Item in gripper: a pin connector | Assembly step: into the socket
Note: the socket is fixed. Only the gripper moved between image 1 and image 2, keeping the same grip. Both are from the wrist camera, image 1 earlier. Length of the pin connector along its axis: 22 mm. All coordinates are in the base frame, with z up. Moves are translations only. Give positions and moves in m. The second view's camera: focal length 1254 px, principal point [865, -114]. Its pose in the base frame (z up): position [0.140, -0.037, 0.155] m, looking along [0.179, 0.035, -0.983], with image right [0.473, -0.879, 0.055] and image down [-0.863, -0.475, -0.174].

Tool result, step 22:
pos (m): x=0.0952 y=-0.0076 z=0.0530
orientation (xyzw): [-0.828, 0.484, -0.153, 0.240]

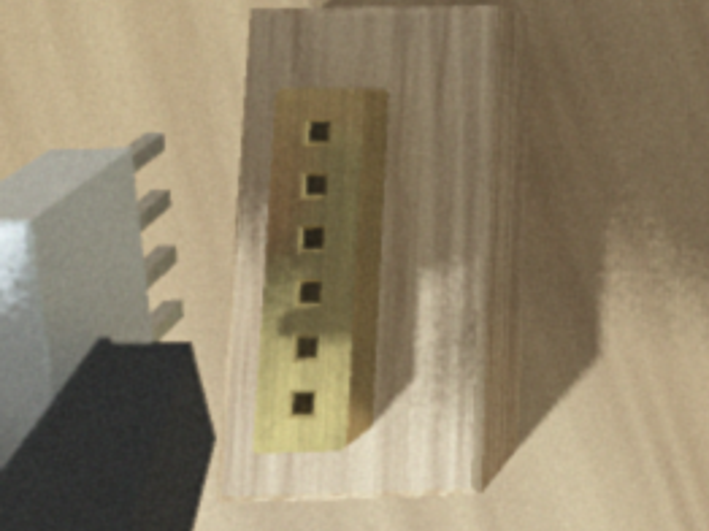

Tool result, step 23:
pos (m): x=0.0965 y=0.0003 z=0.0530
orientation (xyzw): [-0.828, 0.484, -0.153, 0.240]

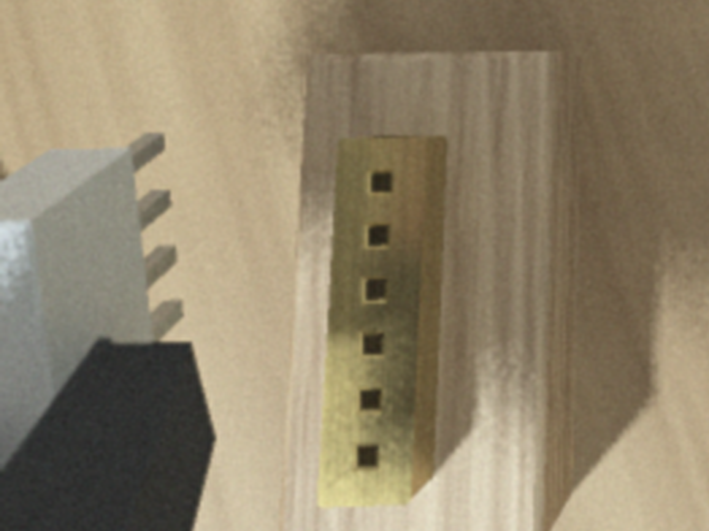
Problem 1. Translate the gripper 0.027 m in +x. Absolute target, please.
x=0.1235 y=0.0003 z=0.0530
